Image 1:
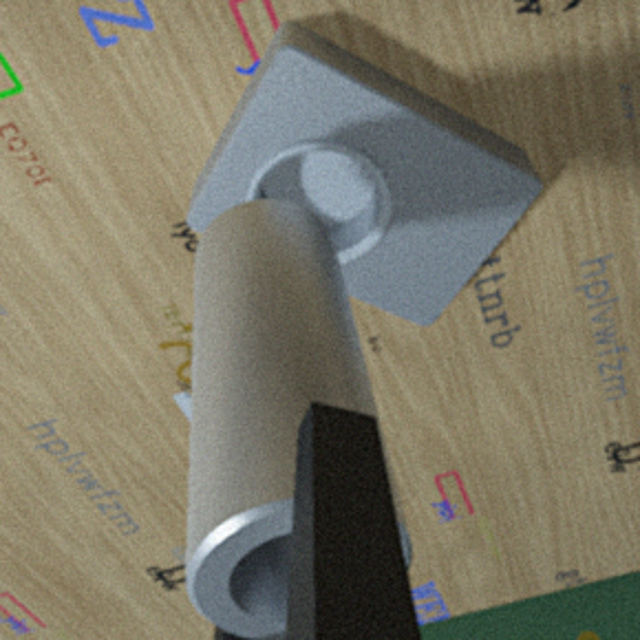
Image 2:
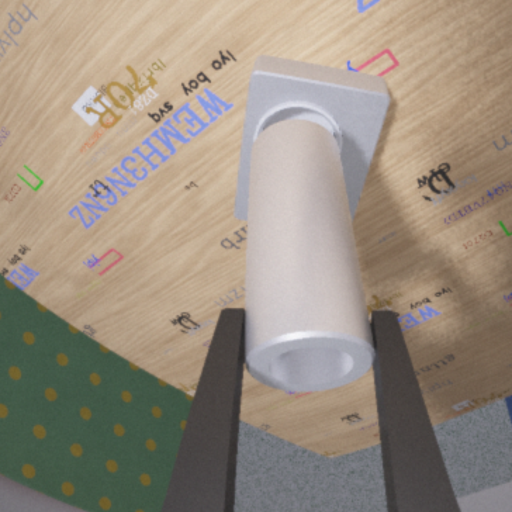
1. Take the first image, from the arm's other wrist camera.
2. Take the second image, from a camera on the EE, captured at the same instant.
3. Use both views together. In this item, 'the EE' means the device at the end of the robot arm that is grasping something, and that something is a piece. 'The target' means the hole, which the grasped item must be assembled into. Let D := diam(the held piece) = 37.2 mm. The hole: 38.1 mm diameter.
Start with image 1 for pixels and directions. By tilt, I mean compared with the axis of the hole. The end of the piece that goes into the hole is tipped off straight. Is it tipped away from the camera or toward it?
away
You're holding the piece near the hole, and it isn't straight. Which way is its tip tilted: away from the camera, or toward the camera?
away
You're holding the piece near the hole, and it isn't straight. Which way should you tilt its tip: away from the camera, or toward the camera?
toward
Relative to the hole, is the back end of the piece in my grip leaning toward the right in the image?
Yes
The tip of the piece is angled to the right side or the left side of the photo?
It is angled to the left side.
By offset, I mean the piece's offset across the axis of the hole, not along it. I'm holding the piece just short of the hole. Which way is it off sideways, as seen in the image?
Left.
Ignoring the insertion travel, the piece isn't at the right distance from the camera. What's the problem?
It's too close to the camera.
